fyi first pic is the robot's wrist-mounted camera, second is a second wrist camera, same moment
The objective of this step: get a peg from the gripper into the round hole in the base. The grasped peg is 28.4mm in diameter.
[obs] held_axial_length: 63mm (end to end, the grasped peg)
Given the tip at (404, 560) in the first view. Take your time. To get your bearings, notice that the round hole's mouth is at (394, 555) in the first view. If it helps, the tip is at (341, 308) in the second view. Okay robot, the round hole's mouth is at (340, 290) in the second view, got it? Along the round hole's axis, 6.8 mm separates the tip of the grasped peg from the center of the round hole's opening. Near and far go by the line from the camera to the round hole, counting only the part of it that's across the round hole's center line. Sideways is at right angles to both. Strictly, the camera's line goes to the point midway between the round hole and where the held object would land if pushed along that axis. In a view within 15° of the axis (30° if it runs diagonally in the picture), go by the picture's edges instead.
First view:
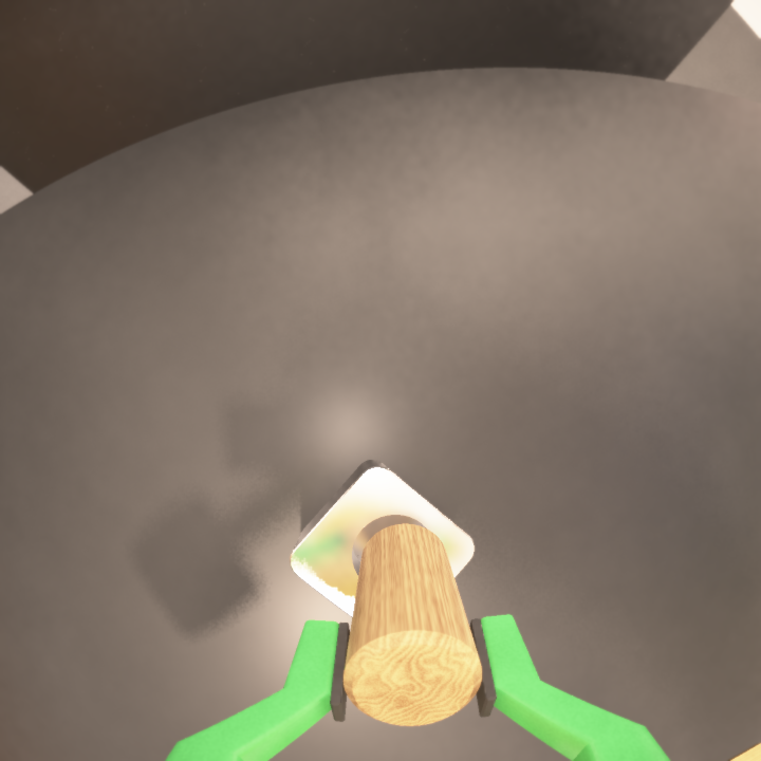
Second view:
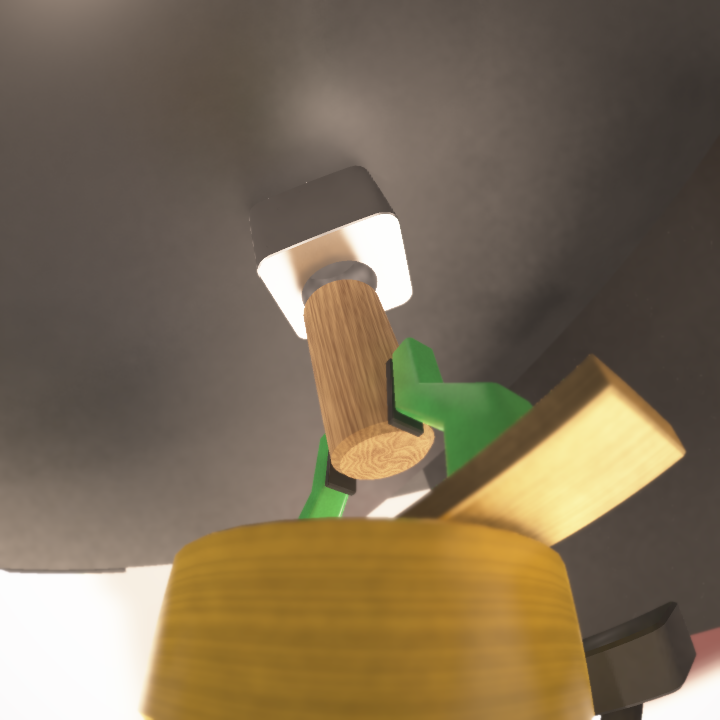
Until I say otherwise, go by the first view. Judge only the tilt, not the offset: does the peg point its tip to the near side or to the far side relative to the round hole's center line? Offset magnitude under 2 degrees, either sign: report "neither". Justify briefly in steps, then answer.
If it were straight, the peg would be seen about 19° from end-on
It's seen about 26° from end-on
Its rear end leans 26 - 19 = 7° to the far side, so its tip points to the near side
Final answer: Near side

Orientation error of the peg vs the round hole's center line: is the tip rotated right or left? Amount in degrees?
8 degrees right
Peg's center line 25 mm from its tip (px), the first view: (407, 598)
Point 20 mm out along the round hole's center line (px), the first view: (401, 573)
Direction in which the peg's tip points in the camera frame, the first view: [0.02, -0.03, 1.00]
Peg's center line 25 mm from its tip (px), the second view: (355, 356)
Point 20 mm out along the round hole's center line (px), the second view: (355, 331)
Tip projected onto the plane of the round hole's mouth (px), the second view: (336, 295)
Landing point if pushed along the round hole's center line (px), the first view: (401, 554)
